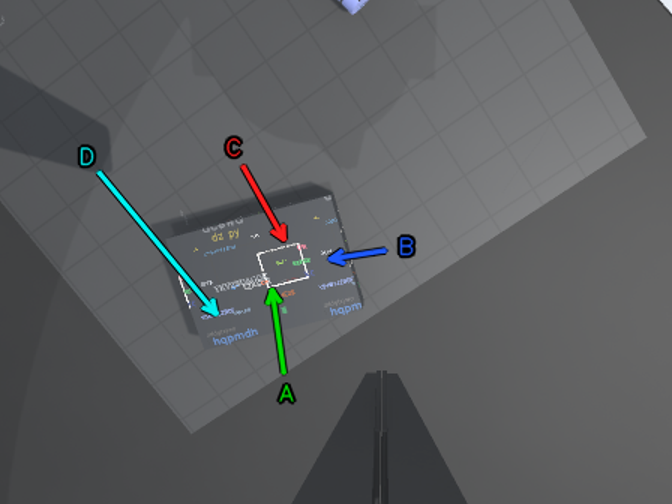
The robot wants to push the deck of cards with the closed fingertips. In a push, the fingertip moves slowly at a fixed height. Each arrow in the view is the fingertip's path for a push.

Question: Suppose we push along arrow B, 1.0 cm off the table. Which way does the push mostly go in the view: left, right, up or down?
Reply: left

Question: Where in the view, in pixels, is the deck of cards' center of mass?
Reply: [268, 271]

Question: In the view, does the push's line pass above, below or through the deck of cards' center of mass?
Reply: Through it

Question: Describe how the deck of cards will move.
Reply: It slides along with almost no turn.
